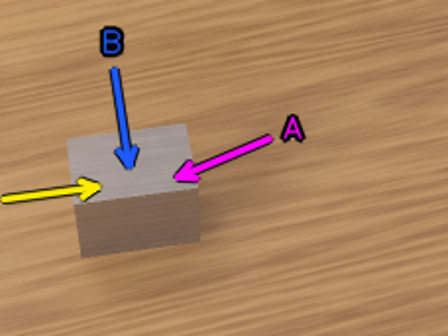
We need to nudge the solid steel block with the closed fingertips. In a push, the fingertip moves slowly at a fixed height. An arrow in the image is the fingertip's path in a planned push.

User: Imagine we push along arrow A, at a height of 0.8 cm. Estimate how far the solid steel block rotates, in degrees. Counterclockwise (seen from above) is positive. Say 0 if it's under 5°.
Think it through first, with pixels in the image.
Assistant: The push goes from (269, 138) to (178, 177).
In the image, it goes mostly left.
The center of mass is at (133, 190). Projected to the push's height, it's at (134, 195).
The push's line passes through the center of mass.
Pushing left, through the center of mass, slides it with almost no turn.
Answer: 0
